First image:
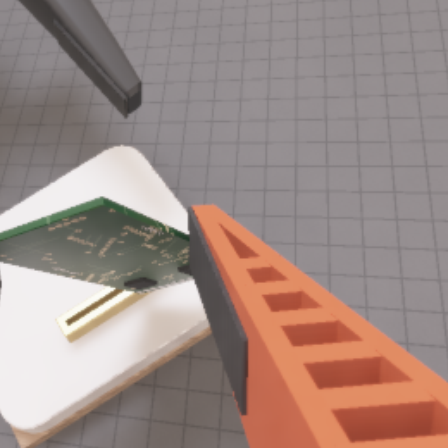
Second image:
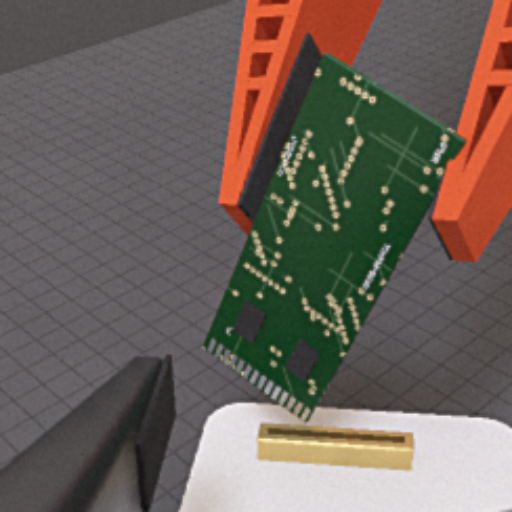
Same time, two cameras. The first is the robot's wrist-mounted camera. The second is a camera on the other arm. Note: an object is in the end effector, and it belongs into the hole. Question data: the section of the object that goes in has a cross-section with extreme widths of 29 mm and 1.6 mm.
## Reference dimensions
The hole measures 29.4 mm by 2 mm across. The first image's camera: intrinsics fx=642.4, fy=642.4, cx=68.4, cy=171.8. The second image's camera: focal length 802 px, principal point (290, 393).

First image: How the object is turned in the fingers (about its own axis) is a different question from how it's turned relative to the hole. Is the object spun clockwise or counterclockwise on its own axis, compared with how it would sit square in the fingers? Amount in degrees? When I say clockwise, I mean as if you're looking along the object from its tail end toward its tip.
counterclockwise, 3.9 degrees
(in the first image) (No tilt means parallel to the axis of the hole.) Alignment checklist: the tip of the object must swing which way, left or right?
left
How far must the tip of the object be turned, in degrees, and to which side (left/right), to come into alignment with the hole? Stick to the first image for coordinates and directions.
21.8 degrees, left
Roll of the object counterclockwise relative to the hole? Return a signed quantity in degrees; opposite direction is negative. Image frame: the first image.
-24.5
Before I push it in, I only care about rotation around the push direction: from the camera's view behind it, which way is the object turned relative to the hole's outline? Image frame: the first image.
Clockwise
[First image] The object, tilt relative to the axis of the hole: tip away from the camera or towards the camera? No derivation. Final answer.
away
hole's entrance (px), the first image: (113, 294)
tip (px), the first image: (191, 277)
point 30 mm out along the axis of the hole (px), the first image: (89, 250)
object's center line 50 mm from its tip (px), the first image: (87, 245)
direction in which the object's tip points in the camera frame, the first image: [0.55, 0.25, 0.80]
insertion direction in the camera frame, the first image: [0.24, 0.48, 0.84]
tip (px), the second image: (254, 383)
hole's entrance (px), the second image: (335, 435)
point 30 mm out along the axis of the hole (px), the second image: (339, 316)
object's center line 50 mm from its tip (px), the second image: (348, 190)
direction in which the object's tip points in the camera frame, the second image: [-0.37, 0.70, 0.61]
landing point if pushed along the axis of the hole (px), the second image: (255, 402)
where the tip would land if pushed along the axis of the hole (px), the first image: (192, 284)
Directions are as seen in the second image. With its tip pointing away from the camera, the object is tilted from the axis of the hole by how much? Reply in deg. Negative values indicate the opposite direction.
3.0
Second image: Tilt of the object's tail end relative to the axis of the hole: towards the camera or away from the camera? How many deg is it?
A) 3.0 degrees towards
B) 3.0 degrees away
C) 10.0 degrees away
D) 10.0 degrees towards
A
